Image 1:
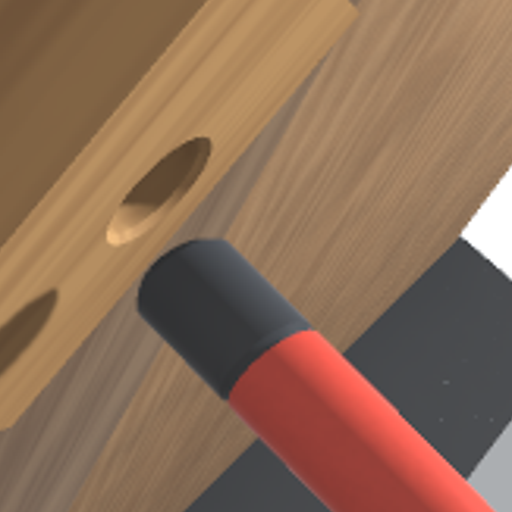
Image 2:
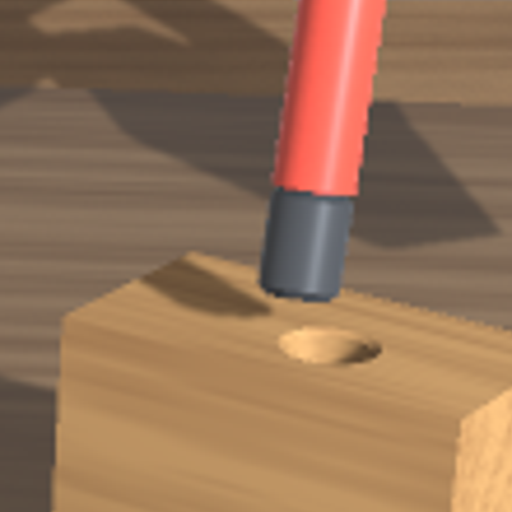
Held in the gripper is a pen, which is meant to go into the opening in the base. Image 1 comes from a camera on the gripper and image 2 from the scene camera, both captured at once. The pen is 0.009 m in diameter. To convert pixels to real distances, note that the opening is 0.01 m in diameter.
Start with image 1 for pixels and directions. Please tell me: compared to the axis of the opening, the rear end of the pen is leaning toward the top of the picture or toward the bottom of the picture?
Down
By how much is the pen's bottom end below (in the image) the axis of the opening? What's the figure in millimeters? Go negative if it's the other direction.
4.0
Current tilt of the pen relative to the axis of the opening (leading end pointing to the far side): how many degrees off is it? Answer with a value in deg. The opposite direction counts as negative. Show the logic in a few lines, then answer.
If it were straight, the pen would be seen about 77° from end-on
It's seen about 64° from end-on
Its rear end leans 77 - 64 = 13° to the near side, so its leading end points to the far side
Answer: 13
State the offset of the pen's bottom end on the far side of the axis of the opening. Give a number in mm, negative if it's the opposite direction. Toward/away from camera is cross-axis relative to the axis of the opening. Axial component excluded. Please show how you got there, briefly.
Image 1: leading end at [177, 270], opening at [160, 191]
Image 2: leading end at [296, 297], opening at [330, 346]
Let g be the gap along the axis, d the offset away from image 1's camera, and s the offset downward in image 1
s ≈ 4.0 mm
In image 1 it looks 4.8 mm out along the axis: 0.96 g + 0.27 d - 0.01 s = 4.8
In image 2 it looks -4.0 mm across the axis (right is positive): -0.63 d - 0.78 s = -4.0
Solving: g = 4.6 mm, d = 1.4 mm
Answer: 1.4
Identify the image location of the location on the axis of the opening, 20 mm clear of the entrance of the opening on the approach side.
[364, 357]
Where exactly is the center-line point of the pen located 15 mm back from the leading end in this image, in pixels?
[306, 402]
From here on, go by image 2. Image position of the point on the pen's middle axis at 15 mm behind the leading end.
[318, 155]
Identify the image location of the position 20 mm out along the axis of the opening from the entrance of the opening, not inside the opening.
[347, 163]
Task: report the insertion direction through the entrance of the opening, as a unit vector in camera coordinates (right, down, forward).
[-0.05, 0.85, 0.52]
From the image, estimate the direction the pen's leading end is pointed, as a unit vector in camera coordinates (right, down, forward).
[-0.13, 0.95, 0.29]
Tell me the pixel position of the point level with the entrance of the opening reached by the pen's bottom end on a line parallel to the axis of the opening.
[293, 338]
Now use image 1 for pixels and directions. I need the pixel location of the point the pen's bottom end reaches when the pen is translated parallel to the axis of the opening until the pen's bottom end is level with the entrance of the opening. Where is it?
[129, 232]
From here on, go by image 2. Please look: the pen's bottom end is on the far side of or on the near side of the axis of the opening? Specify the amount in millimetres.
Far side, 1.4 mm
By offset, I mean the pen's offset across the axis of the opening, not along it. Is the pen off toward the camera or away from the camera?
away from the camera
